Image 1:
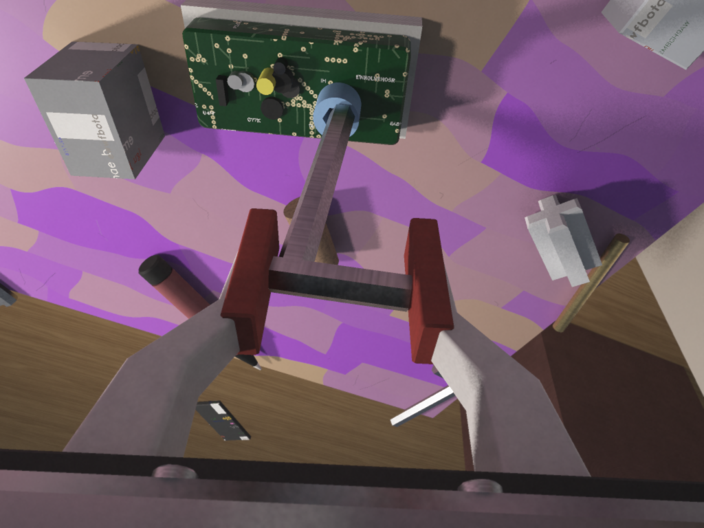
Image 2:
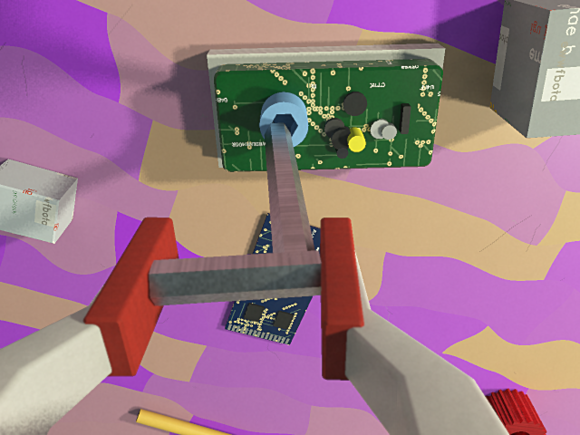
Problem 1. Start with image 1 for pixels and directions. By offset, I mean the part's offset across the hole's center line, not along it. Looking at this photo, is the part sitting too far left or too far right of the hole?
It's sitting too far right.
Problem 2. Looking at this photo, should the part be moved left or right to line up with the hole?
It should be moved left.
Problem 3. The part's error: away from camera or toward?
Toward the camera.
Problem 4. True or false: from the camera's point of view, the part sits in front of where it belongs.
True
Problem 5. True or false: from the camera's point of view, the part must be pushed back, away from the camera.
True
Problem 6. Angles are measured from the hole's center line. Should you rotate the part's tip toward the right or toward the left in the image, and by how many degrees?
Toward the left, 3°
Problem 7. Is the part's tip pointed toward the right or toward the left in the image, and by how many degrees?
Toward the right, 3°
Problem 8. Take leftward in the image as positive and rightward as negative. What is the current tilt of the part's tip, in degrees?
-3°
